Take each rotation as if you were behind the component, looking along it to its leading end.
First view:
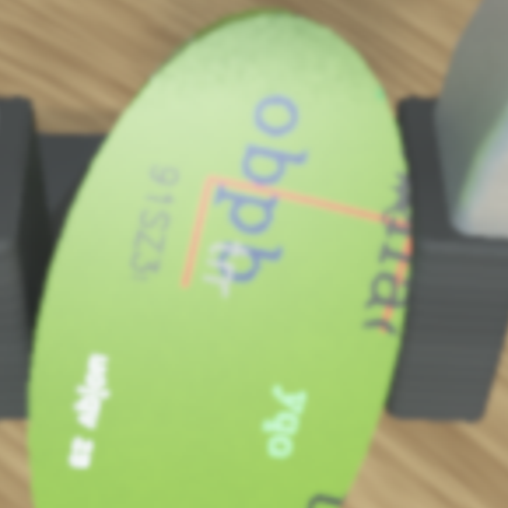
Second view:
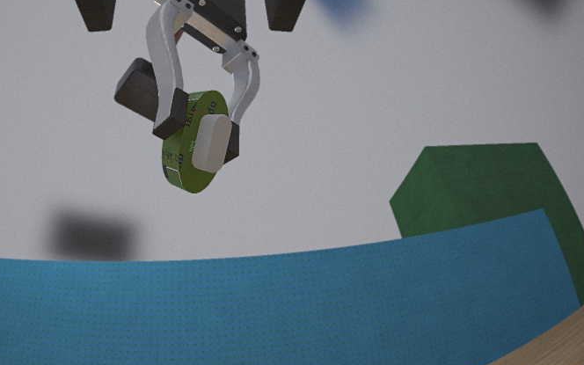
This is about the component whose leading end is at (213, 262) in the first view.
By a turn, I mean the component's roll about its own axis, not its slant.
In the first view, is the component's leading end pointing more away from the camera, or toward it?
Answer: away
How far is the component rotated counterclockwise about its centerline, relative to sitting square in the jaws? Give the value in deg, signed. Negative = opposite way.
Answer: -13
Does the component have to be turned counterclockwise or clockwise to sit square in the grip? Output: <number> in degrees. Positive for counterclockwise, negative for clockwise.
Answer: 13
